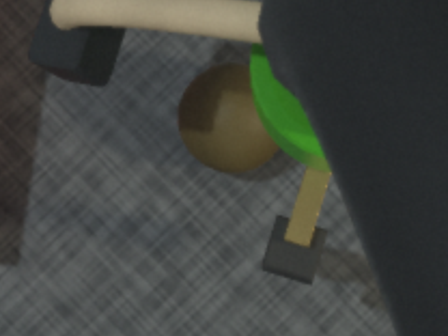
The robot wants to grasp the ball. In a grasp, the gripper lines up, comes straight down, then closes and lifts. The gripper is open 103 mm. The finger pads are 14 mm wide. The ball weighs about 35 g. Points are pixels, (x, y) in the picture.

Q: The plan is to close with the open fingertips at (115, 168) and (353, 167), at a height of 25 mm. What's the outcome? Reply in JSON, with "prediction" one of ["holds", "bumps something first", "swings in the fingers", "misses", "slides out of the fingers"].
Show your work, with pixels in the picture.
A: Way in: clear.
The fingers overlap it by 18 mm from their tips.
They meet a corner or a slope.
That's too steep for friction to hold.
Answer: {"prediction": "slides out of the fingers"}
